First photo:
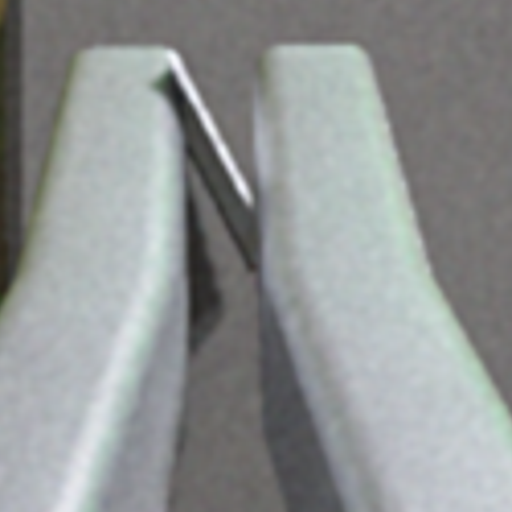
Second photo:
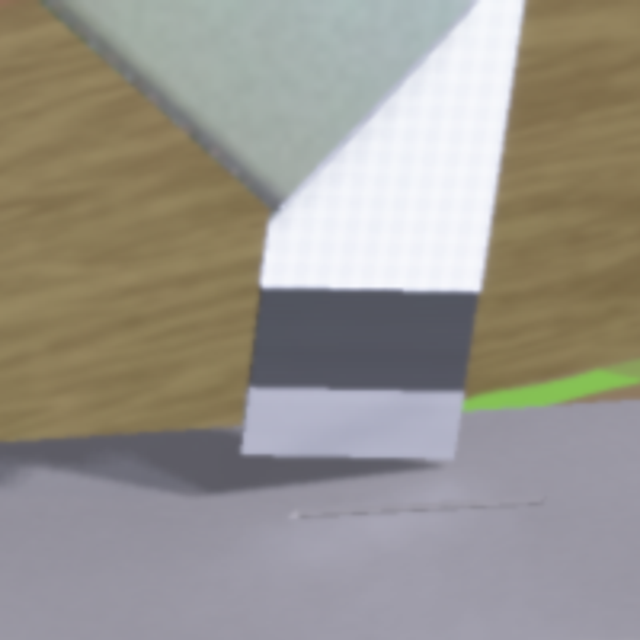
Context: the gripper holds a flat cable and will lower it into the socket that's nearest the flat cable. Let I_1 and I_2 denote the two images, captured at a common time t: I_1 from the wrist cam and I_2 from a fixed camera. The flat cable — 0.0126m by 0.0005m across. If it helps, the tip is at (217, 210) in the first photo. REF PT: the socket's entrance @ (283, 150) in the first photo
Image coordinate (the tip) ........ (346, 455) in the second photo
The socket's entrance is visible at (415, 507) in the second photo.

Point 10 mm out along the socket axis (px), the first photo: (290, 155)
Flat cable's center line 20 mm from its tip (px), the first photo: (216, 174)
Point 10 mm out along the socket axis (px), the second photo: (401, 334)
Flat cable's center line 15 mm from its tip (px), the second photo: (381, 200)
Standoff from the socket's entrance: 1.8 mm
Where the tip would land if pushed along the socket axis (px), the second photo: (349, 485)
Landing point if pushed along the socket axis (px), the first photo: (217, 208)
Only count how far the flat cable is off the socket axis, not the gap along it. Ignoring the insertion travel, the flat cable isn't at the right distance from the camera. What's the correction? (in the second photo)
Bring it closer to the camera.
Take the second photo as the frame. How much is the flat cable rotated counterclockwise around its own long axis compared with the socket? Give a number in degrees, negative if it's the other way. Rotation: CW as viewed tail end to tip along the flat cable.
27
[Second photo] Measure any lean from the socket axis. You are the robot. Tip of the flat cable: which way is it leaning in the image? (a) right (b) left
b
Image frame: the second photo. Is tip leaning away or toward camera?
away
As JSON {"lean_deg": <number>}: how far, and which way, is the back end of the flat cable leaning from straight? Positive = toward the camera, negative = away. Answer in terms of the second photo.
{"lean_deg": 2}
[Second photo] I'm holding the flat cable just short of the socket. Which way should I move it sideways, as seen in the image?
Right.
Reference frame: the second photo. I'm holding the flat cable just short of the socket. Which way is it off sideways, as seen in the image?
Left.
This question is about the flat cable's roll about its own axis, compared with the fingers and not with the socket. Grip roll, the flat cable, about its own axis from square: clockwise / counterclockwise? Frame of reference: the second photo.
Counterclockwise
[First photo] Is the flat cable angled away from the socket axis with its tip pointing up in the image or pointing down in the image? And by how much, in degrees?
12 degrees down
